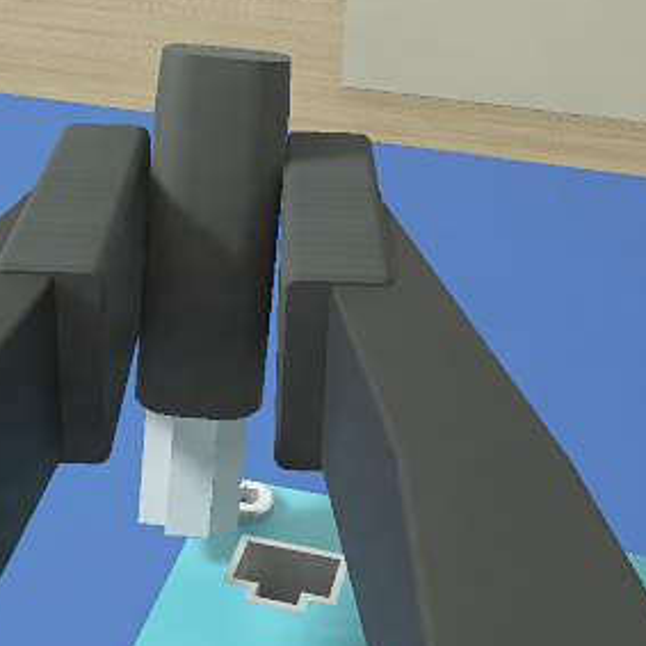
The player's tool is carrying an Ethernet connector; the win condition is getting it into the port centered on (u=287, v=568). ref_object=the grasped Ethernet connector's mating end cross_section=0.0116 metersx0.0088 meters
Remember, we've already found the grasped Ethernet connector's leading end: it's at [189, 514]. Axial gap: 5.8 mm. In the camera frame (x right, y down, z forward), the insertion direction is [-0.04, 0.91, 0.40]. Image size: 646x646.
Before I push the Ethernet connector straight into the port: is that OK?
No. Swing the Ethernet connector's back end 3° left and 11° toward the camera, pivoting on its leading end. Roll it 14° clockwise, as seen from its back end. Move the Ethernet connector 12 mm right and 2 mm toward the camera. Then slide it straight in.
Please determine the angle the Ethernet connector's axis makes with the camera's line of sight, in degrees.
62°
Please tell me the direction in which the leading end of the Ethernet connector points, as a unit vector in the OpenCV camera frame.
[-0.09, 0.97, 0.21]
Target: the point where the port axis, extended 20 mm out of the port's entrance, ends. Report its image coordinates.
[293, 430]
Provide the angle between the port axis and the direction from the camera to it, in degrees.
49°
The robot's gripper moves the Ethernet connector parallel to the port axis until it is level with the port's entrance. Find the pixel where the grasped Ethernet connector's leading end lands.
[189, 553]
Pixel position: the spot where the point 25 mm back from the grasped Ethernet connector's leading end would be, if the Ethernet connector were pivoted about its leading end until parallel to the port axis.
[190, 334]
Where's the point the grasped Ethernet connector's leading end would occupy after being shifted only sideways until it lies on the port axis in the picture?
[289, 530]
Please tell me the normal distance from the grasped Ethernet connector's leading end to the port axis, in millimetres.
12 mm
